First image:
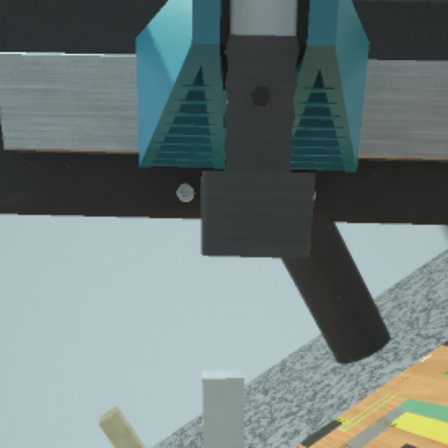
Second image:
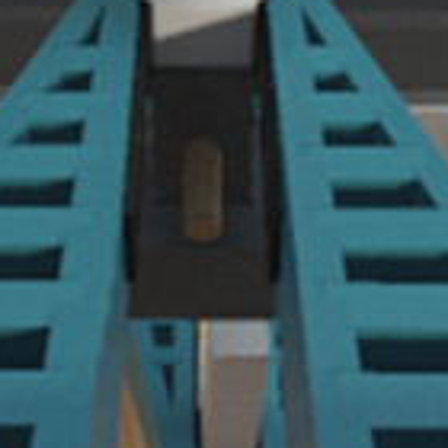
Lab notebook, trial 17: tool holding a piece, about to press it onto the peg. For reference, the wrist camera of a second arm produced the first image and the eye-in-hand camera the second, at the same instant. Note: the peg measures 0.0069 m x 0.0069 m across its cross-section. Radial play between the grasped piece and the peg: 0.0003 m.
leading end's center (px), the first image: [253, 253]
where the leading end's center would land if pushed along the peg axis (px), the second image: [196, 344]
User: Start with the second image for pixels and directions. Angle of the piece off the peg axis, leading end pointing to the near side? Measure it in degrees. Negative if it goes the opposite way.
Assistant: 5
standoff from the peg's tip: 19.9 mm
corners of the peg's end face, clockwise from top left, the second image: [209, 300], [263, 298], [269, 354], [213, 356]
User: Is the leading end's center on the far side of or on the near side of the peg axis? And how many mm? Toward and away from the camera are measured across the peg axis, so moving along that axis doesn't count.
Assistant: 2.8 mm to the near side
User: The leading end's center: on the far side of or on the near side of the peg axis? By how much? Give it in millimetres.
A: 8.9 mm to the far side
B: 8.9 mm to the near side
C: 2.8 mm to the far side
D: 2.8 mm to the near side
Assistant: D
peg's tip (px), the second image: [238, 326]
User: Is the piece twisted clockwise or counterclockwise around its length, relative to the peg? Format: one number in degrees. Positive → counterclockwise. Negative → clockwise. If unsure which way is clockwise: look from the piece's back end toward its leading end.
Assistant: -4
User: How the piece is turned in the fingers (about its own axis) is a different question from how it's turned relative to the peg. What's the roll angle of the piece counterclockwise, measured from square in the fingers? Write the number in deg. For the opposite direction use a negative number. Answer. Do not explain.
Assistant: 0
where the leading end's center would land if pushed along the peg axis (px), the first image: [253, 371]
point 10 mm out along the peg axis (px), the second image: [243, 282]
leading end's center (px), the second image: [202, 252]
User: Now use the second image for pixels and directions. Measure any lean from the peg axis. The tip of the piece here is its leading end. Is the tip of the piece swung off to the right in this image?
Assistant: Yes.
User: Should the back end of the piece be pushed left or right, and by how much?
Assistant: Right, 3°
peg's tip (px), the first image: [222, 374]
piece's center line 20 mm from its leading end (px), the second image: [202, 124]
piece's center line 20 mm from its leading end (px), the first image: [258, 119]
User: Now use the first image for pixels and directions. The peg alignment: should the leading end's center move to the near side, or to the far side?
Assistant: near side
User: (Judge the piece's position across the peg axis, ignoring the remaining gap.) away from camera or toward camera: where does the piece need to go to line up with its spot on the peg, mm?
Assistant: toward camera, 2.3 mm
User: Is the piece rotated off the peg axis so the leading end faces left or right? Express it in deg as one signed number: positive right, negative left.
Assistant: -2
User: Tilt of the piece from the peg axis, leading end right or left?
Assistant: left
